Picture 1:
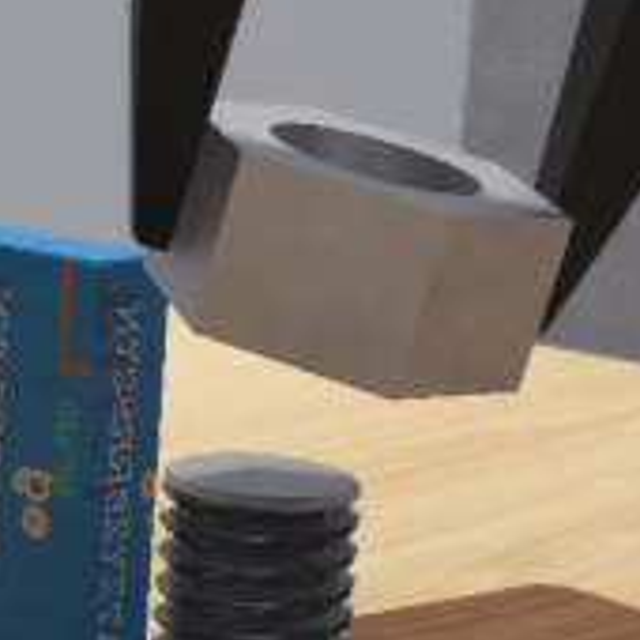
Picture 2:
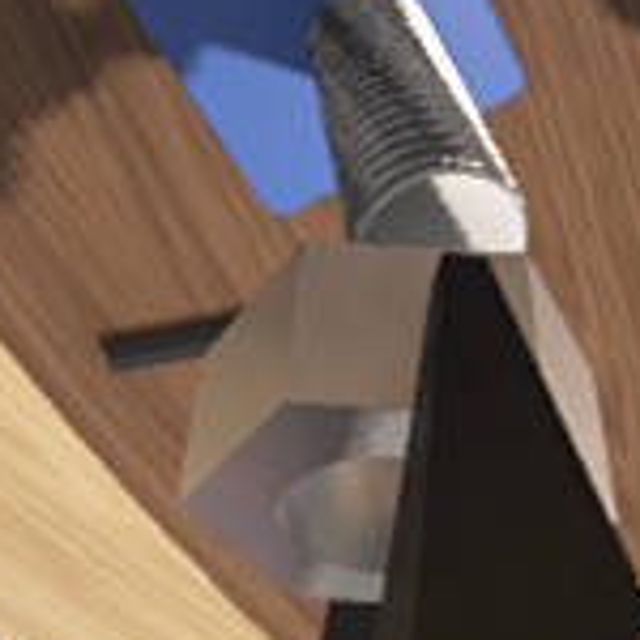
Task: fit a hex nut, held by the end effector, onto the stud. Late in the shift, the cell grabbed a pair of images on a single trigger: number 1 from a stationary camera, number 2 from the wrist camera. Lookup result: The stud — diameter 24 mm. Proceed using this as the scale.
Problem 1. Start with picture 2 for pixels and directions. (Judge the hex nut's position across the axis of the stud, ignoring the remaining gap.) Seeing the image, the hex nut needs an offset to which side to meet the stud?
The right
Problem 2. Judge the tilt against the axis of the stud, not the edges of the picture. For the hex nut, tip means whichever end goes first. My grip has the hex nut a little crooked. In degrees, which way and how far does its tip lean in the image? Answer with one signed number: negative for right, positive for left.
-12°
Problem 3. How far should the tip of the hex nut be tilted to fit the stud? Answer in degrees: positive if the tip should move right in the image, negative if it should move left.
-12°
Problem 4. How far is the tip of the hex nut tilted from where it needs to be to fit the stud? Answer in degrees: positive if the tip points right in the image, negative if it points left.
+12°
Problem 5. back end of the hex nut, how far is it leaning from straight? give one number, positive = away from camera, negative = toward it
+6°
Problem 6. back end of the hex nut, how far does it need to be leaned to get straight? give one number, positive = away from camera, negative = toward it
-6°
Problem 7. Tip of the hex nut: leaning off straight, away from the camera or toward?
Toward
